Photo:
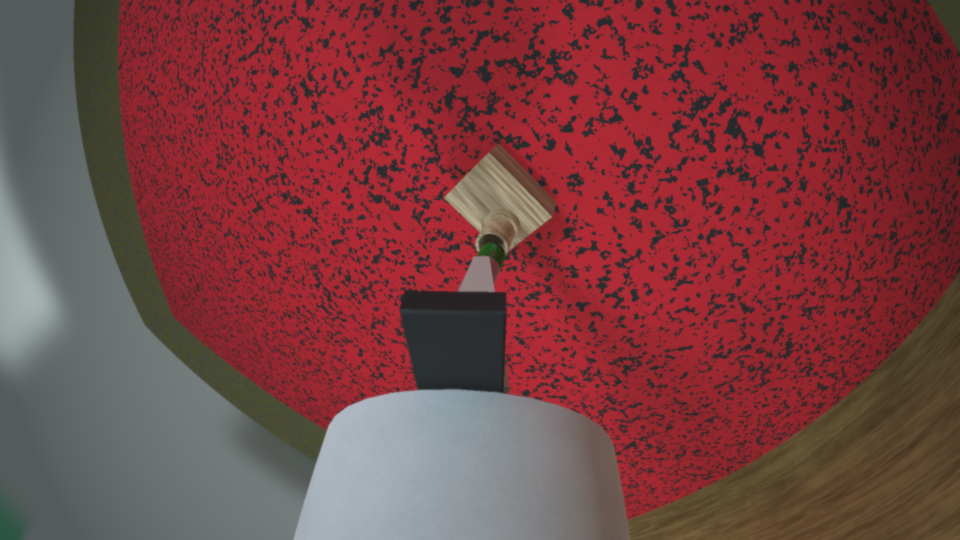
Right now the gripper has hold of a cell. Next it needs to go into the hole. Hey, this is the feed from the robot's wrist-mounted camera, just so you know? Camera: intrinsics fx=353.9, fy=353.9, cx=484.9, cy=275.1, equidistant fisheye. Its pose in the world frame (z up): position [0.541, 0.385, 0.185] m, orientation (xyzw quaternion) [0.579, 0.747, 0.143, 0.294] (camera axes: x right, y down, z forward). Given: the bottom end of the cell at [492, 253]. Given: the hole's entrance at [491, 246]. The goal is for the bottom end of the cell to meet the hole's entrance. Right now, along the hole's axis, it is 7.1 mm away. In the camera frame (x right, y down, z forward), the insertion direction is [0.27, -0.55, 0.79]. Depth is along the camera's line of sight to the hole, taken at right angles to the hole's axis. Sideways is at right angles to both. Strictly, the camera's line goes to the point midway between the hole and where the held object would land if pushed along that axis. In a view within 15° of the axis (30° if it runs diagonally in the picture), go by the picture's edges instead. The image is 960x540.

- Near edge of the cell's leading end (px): [497, 243]
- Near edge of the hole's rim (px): [497, 235]
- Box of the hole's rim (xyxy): [478, 233, 505, 258]
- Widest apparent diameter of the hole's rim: 28 px
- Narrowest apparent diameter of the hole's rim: 23 px
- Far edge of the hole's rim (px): [486, 256]
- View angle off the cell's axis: 35°
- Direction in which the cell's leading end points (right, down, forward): [0.27, -0.56, 0.78]
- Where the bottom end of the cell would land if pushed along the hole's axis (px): [496, 247]

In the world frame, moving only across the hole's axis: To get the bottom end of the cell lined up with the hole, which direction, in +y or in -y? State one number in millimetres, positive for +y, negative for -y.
-3

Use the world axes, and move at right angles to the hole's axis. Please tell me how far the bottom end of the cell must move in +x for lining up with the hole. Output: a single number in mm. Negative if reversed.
0

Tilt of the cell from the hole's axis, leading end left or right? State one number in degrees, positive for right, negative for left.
0

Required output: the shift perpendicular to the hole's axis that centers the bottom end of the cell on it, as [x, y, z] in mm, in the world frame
[0.2, -2.5, 0.0]

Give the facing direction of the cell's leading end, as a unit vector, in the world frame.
[0.00, -0.01, -1.00]

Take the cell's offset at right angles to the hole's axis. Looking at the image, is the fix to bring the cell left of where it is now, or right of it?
The fix is to bring it left.

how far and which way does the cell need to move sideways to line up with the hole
2 mm left
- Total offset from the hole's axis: 3 mm
